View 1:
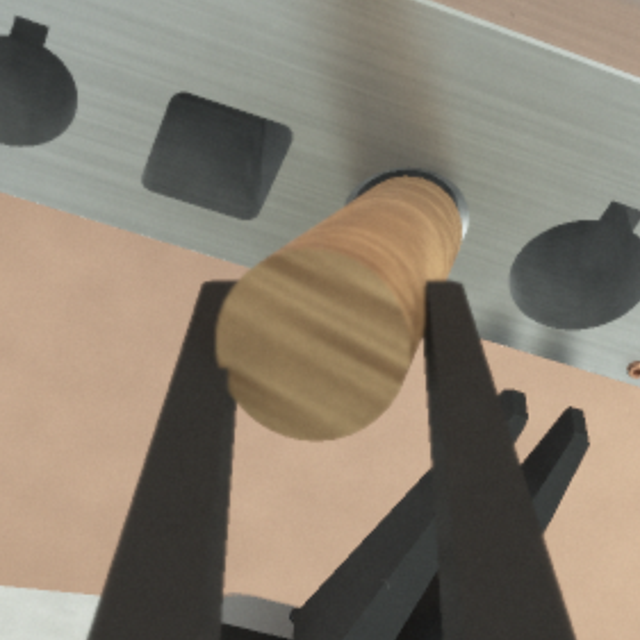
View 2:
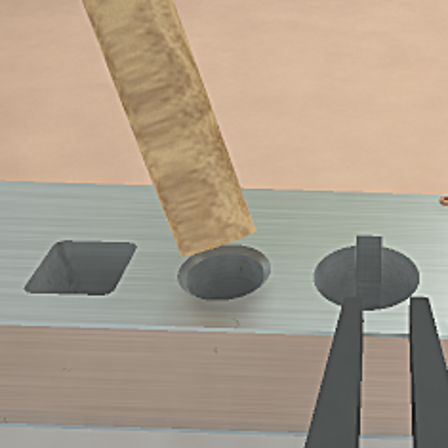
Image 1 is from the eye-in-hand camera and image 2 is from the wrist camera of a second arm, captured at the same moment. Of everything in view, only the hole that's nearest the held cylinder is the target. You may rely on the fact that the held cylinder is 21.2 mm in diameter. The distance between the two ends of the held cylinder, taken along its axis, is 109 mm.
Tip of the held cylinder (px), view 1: [406, 231]
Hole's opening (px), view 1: [405, 219]
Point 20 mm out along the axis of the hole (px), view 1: [409, 284]
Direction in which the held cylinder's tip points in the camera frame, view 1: [0.15, -0.14, 0.98]
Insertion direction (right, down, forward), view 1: [0.00, -0.63, 0.77]
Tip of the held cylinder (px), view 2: [218, 243]
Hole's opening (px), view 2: [224, 271]
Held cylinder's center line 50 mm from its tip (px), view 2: [150, 58]
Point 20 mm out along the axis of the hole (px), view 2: [214, 209]
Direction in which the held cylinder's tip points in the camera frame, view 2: [0.30, 0.93, 0.21]
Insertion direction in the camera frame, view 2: [-0.02, 0.77, 0.63]
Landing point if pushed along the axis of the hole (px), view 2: [222, 265]
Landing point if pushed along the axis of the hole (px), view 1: [405, 208]
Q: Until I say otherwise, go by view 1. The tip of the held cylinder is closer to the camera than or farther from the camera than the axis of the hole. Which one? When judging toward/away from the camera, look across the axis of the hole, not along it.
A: Closer
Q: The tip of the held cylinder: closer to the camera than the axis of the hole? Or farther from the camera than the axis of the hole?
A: Closer
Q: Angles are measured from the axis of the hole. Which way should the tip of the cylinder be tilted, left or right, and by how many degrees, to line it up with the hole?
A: Left, 6 degrees
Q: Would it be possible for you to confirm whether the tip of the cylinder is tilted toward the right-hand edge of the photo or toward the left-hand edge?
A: It is tilted toward the right-hand edge.
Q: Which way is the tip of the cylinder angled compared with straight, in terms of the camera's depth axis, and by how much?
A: Away from the camera, 32°
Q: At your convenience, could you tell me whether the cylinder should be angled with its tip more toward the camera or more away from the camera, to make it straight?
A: Toward
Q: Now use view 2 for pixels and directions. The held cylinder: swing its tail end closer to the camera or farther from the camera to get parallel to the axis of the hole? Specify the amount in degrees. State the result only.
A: Closer, 30°
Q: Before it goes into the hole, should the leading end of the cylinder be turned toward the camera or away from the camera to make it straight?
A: away
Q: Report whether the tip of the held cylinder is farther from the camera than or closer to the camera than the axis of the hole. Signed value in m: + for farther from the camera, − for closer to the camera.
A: +0.0029
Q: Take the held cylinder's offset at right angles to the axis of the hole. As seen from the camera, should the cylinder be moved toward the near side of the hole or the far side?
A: near
